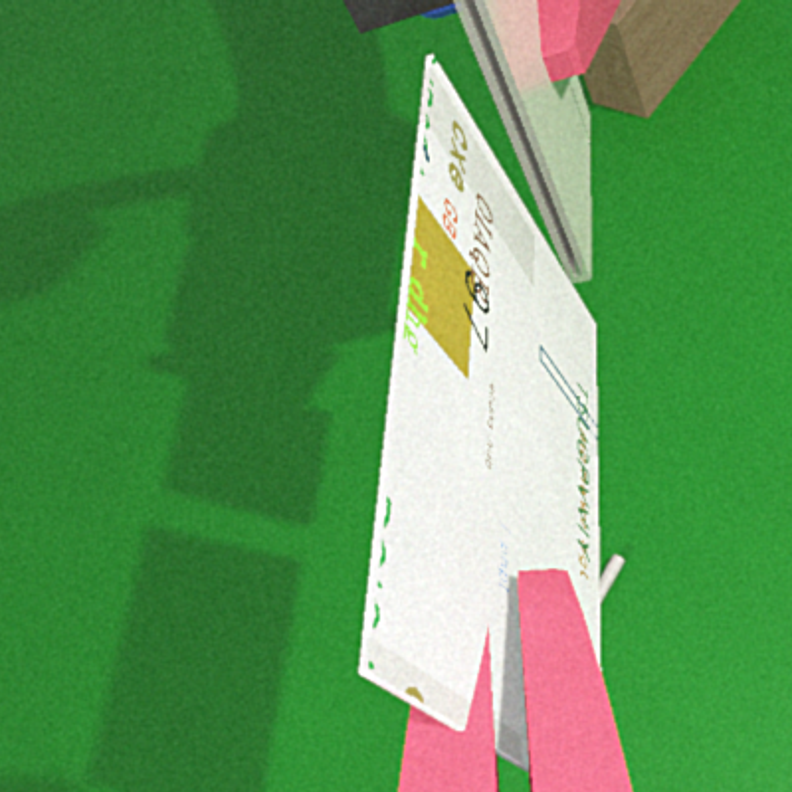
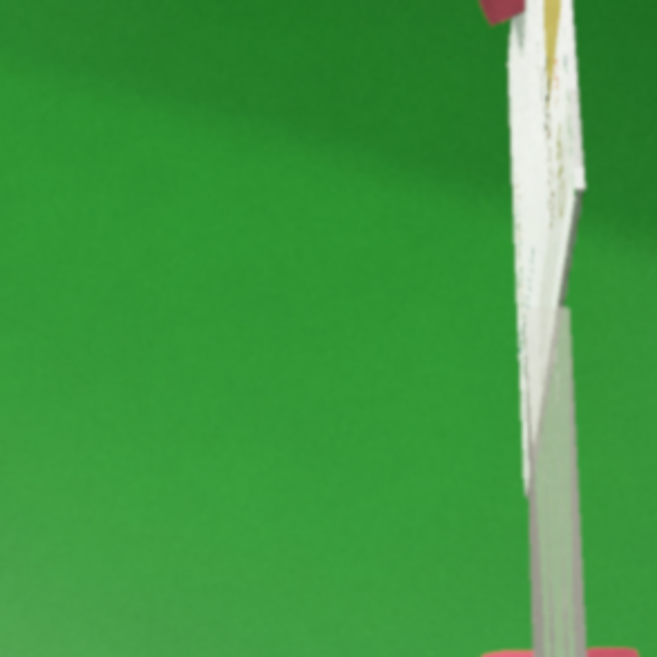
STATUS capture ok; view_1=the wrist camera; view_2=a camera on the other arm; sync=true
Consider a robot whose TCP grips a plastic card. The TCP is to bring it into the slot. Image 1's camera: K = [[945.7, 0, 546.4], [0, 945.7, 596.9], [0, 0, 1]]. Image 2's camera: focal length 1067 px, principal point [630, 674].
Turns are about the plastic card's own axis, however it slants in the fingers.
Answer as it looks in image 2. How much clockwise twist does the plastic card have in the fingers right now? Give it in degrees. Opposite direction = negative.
26

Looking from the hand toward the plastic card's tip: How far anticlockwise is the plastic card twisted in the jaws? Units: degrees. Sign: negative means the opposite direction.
26

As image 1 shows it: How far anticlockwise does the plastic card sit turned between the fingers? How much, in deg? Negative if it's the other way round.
26

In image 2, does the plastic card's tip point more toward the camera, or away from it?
Toward
